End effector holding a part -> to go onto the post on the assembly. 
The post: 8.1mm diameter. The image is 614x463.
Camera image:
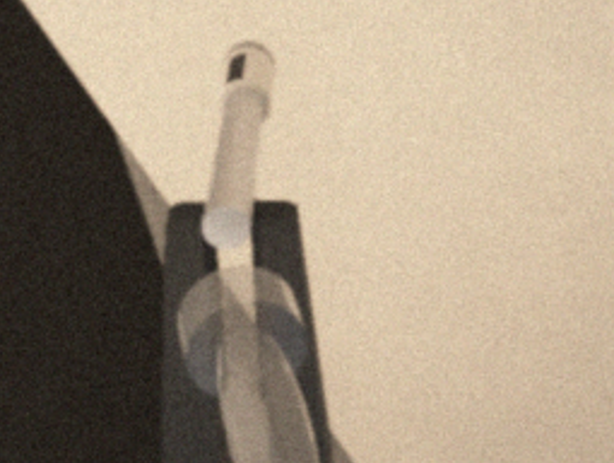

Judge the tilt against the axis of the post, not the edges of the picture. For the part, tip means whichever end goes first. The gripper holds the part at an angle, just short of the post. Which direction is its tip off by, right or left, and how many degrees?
Left, 14 degrees

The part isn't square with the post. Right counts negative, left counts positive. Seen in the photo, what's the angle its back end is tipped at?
-14°

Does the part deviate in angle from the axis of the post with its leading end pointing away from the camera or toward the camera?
Toward

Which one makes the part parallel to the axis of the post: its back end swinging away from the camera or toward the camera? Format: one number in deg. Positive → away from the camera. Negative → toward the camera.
-5

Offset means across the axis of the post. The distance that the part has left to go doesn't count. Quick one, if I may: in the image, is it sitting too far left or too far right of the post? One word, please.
right

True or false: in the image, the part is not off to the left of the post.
True

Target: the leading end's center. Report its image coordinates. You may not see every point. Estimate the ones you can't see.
[236, 313]

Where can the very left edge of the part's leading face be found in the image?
[177, 315]

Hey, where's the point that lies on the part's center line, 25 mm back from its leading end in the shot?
[269, 431]

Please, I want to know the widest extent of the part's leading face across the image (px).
119 px

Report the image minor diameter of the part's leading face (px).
93 px

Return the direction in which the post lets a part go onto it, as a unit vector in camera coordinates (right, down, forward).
[0.01, -0.39, 0.92]

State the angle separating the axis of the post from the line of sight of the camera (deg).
27°

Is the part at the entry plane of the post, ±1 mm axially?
No

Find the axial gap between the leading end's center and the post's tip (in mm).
27.3 mm

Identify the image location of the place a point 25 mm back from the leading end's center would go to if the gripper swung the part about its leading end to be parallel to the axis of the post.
[225, 416]

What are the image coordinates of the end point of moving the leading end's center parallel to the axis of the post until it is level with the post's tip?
[245, 228]
